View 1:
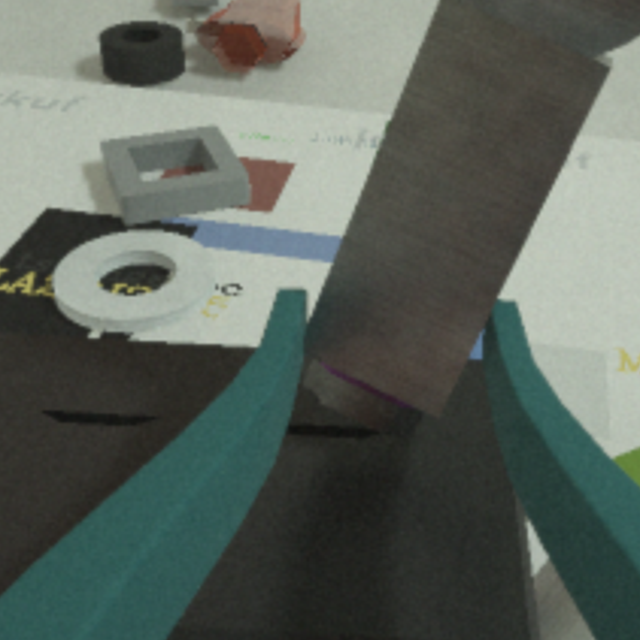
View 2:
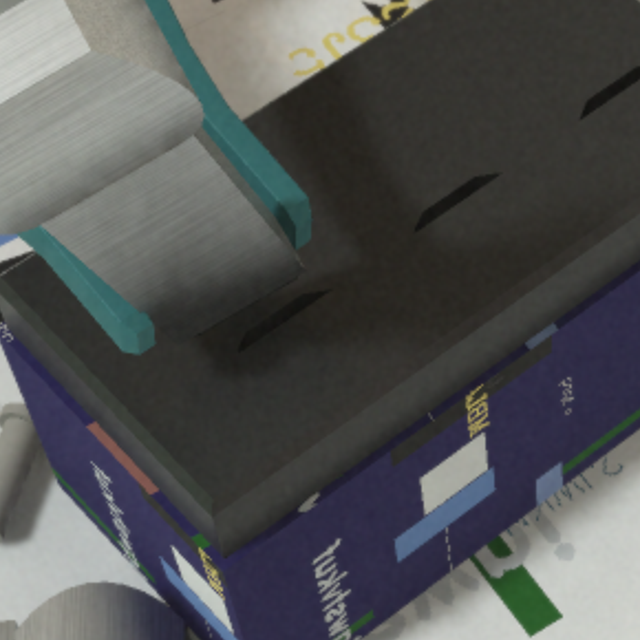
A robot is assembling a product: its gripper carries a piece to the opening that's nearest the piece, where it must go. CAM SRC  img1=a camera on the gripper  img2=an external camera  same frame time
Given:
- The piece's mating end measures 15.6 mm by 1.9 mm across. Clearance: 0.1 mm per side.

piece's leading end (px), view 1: (354, 415)
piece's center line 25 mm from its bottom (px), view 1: (429, 248)
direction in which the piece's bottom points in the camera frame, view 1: [-0.36, 0.85, 0.38]
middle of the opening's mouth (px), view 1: (328, 431)
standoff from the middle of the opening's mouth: 4.7 mm
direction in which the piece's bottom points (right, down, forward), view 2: [0.12, 0.16, 0.98]
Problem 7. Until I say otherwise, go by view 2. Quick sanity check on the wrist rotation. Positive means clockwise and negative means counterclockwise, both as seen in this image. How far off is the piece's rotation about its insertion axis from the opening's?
14°
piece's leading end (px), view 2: (245, 301)
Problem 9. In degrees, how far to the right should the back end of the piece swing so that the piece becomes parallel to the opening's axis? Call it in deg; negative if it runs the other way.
+12
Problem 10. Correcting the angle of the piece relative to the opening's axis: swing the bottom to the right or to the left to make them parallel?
left
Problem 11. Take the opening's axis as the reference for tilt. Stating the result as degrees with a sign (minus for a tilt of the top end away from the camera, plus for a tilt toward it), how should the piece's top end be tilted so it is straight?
-17°
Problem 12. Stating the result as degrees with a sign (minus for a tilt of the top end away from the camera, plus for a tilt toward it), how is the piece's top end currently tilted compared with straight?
+17°
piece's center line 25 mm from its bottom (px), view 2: (183, 237)
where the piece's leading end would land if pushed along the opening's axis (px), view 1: (353, 442)
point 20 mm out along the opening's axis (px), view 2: (258, 221)
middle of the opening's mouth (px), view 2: (278, 317)
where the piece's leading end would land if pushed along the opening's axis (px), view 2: (250, 323)
